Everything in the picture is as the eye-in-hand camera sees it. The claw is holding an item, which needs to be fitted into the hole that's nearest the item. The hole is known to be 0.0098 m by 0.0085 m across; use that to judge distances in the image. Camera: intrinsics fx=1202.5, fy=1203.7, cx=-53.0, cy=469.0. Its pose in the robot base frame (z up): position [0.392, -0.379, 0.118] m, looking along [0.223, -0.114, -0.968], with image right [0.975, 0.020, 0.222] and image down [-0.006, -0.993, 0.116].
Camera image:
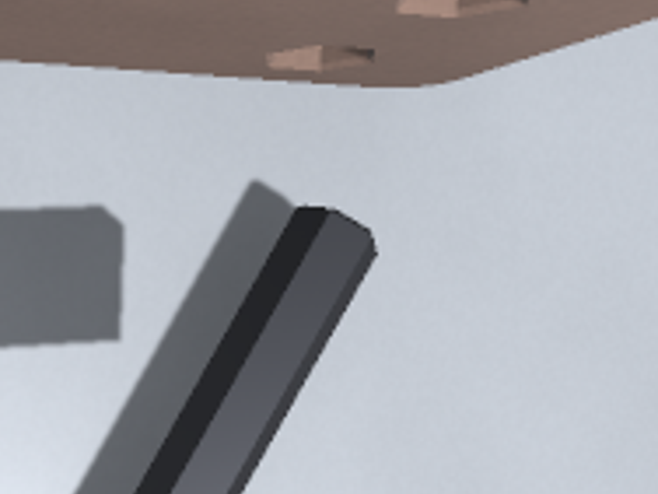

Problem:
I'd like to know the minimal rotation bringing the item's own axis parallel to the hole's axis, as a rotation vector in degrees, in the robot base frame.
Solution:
[0, 0, 29]
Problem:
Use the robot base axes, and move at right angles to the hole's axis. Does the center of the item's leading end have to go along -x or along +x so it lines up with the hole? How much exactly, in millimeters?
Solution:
4.2 mm -x
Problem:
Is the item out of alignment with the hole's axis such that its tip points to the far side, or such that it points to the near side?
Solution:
far side
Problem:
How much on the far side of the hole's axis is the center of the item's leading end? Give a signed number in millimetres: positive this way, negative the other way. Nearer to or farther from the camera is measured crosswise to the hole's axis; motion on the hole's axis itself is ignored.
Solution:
3.8
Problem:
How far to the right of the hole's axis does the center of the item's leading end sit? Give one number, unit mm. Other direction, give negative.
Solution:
2.7
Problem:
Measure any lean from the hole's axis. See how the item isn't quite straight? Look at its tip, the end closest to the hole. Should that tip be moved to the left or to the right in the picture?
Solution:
Left
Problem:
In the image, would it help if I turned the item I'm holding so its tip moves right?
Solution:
No
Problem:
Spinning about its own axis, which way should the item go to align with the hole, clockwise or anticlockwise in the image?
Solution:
It should go clockwise.
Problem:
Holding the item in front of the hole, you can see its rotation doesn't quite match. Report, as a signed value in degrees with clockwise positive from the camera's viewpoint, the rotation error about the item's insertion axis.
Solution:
-13 degrees
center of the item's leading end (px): [339, 226]
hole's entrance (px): [319, 58]
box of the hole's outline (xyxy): [272, 47, 367, 69]
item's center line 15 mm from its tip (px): [264, 358]
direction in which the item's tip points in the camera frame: [0.49, -0.87, 0.01]
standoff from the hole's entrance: 15.2 mm
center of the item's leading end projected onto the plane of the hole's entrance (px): [348, 66]
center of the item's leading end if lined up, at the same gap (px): [311, 222]
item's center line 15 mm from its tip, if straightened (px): [331, 378]
